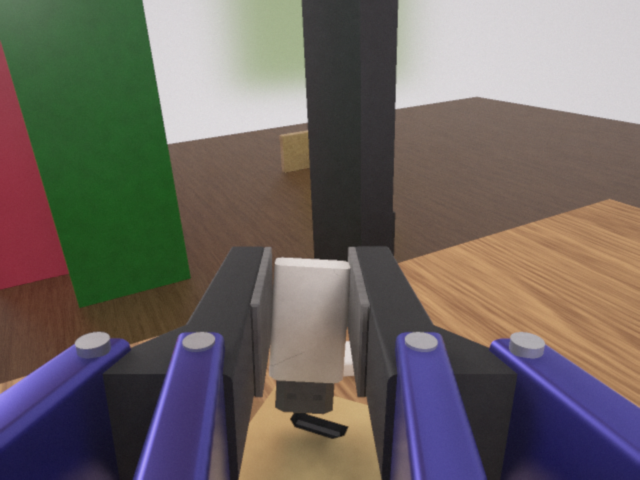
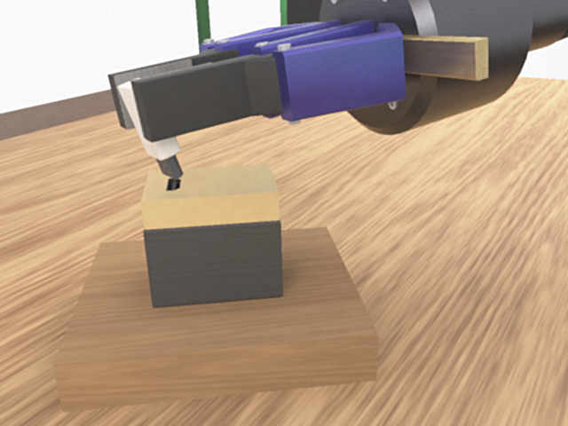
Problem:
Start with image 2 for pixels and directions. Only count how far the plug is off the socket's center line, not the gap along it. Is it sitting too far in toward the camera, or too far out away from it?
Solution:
Too far in toward the camera
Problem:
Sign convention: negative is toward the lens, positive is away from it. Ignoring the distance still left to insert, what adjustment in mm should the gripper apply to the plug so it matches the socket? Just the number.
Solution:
3.1
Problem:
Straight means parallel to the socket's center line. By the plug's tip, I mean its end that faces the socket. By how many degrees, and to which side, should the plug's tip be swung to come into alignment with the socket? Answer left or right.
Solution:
17 degrees, left
